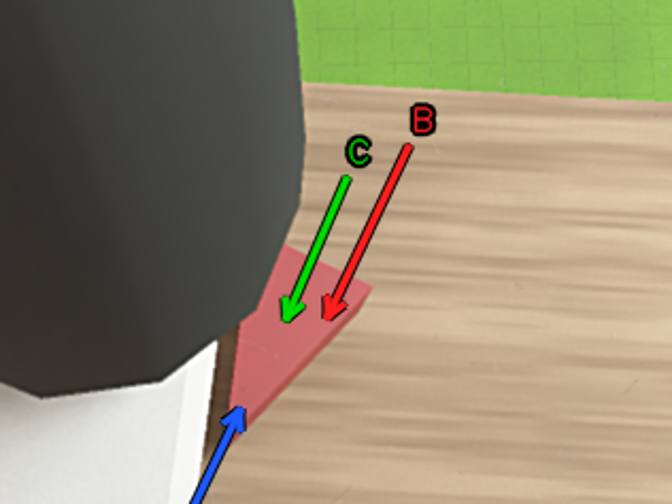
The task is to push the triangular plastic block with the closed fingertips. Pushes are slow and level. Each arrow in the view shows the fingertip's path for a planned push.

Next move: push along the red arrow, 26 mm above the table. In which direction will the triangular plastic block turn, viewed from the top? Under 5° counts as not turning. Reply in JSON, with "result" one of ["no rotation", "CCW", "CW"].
{"result": "CW"}
